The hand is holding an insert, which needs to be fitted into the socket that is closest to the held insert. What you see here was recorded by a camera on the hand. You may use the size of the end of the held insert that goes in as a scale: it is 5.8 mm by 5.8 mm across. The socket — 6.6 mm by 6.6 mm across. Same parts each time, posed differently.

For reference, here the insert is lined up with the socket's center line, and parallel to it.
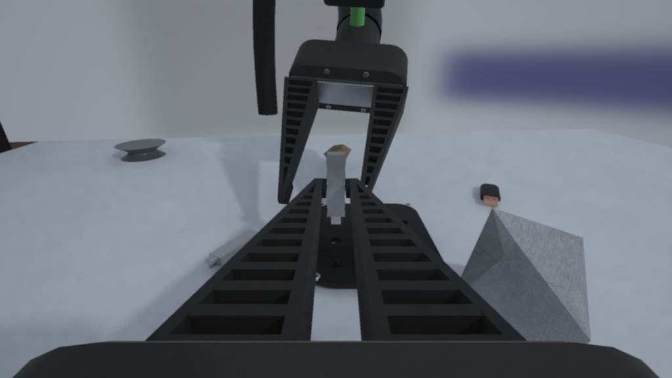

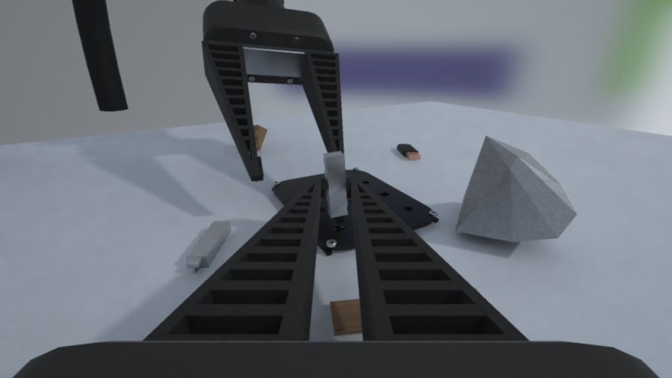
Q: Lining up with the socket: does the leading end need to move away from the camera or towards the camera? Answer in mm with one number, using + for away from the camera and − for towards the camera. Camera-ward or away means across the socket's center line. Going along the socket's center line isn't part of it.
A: +0.1

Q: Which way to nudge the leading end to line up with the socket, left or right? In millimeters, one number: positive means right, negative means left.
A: +0.1

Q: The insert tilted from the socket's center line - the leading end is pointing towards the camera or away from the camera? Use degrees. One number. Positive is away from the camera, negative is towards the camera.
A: +2

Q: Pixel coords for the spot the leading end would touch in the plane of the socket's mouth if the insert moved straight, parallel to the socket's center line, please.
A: (338, 227)

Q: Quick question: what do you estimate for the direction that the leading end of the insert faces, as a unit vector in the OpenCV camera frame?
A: [0.06, 0.90, 0.43]
